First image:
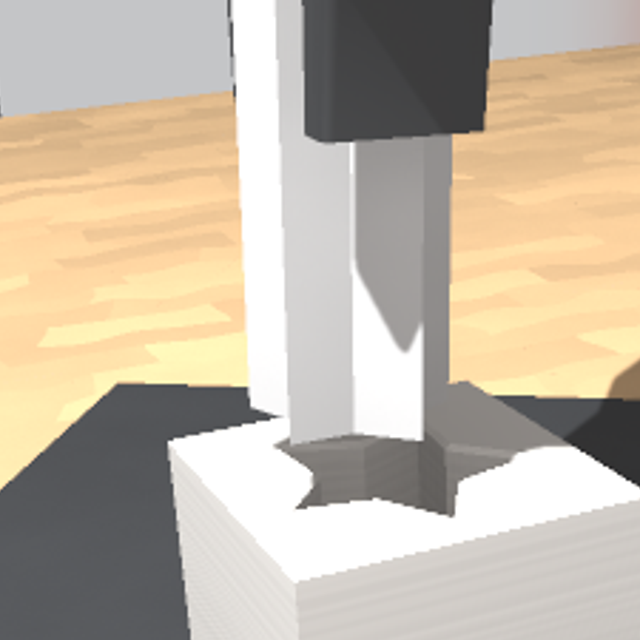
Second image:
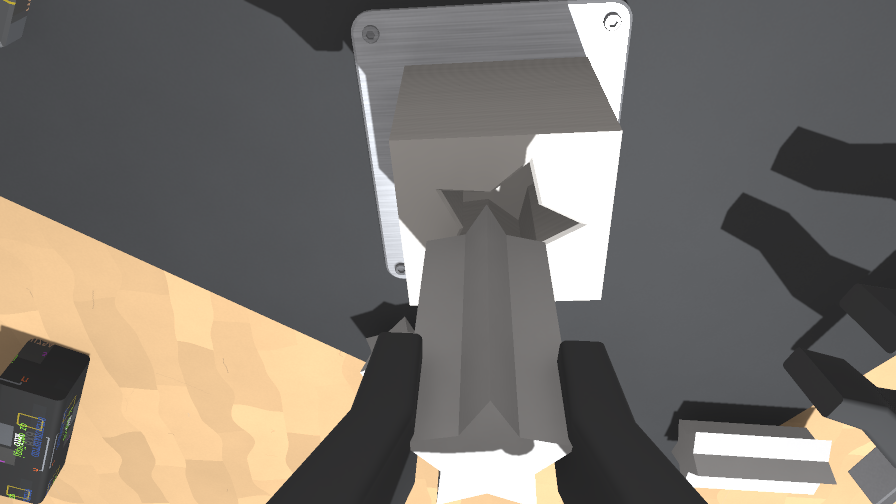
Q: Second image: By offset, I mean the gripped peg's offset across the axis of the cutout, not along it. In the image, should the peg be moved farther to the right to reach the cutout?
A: Yes
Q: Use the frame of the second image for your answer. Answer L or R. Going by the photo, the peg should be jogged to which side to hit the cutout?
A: R
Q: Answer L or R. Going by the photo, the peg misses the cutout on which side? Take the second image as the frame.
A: L
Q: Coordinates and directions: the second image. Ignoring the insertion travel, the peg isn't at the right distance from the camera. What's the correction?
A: Bring it closer to the camera.
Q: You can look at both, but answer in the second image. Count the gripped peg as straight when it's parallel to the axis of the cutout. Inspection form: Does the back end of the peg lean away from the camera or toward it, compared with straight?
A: The back end leans 3.0° toward the camera.
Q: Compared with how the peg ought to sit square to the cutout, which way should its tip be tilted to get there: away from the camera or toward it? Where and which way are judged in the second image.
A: Toward it
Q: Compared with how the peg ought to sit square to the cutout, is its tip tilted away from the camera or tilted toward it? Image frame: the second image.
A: Away from the camera
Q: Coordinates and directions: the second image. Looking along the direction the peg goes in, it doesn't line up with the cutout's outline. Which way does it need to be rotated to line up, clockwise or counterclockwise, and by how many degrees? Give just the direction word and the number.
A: clockwise 15.7
